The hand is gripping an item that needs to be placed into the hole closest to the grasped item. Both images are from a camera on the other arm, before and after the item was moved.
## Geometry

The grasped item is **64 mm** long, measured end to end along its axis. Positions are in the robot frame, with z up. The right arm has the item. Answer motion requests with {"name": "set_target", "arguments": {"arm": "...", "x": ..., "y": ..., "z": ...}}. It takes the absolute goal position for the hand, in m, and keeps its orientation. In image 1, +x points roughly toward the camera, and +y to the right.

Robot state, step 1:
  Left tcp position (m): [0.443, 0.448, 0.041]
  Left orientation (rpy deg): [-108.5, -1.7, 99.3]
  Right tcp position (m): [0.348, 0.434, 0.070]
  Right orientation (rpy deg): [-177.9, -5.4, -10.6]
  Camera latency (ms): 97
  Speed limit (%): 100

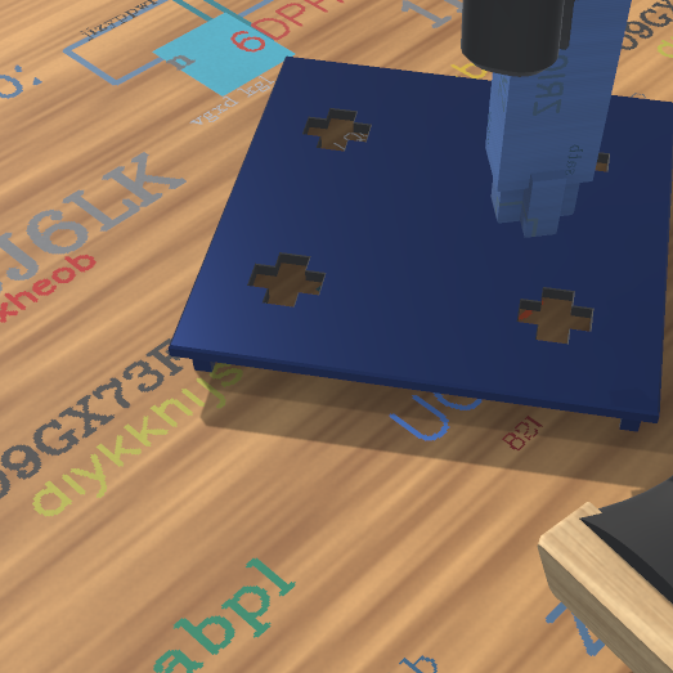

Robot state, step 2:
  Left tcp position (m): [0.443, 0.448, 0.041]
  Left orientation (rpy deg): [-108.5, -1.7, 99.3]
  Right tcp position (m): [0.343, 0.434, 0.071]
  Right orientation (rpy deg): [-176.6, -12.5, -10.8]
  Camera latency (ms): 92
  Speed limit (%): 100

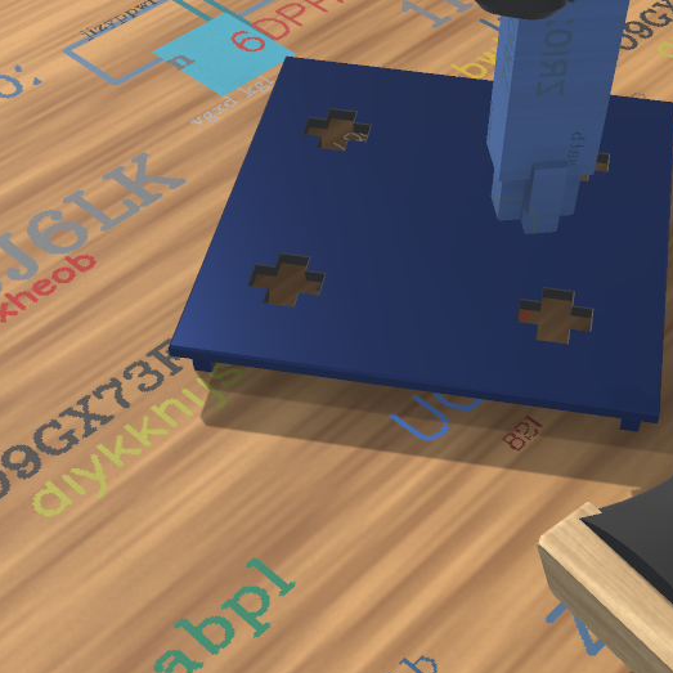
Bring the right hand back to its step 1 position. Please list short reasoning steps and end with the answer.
Now at [0.343, 0.434, 0.071]
Move by [0.005, 0.000, -0.001]
x: 0.343 + 0.005 = 0.348
y: 0.434 + 0.000 = 0.434
z: 0.071 - 0.001 = 0.070
=> {"name": "set_target", "arguments": {"arm": "right", "x": 0.348, "y": 0.434, "z": 0.070}}
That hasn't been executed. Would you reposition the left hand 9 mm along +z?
{"name": "set_target", "arguments": {"arm": "left", "x": 0.443, "y": 0.448, "z": 0.050}}
